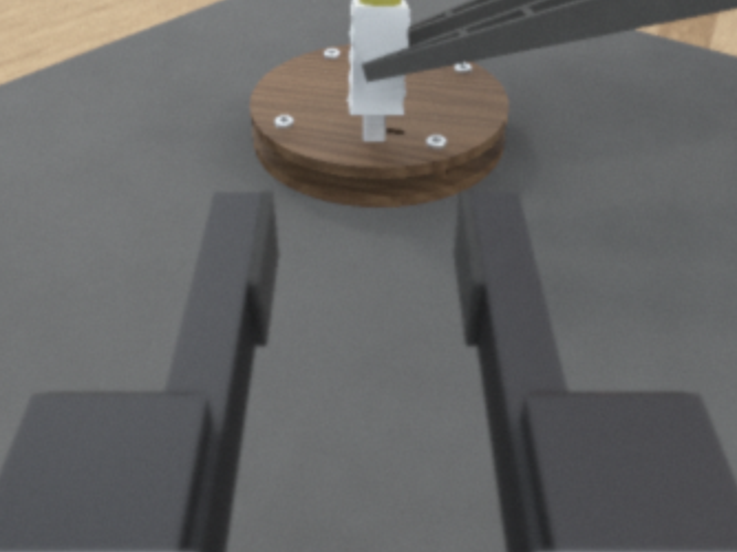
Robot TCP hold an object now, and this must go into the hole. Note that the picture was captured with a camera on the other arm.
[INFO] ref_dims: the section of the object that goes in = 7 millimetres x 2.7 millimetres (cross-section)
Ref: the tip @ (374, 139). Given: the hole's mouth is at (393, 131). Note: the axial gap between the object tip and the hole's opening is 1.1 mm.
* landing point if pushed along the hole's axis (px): (374, 142)
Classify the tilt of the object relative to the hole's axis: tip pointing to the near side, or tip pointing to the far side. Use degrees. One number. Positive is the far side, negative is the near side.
-8
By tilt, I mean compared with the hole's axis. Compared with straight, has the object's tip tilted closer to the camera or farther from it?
Closer to the camera.
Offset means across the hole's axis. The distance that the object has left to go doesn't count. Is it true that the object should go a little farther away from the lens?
Yes
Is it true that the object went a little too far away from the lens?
No
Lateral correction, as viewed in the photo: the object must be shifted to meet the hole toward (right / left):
Right
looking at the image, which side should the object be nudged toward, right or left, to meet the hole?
right
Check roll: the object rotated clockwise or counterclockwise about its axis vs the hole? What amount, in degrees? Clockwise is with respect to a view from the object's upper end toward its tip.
Hard to tell from this view: probably between 12 deg clockwise and 33 deg counterclockwise. A closer look or another angle would help.
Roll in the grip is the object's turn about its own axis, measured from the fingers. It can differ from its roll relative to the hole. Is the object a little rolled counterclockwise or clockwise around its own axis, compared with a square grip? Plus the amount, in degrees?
Can't tell exactly from this view: probably between 36 deg clockwise and 9 deg counterclockwise. I'd look again from closer, or from another side.
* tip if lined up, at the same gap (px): (393, 128)
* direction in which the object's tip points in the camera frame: [-0.04, 0.90, 0.43]
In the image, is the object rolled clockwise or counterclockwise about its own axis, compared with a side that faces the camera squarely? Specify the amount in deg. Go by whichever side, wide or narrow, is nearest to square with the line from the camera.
Hard to tell from this view: probably between 15 deg clockwise and 30 deg counterclockwise. I'd look again from closer, or from another side.
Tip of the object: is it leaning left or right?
Left.
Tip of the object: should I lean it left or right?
Right.
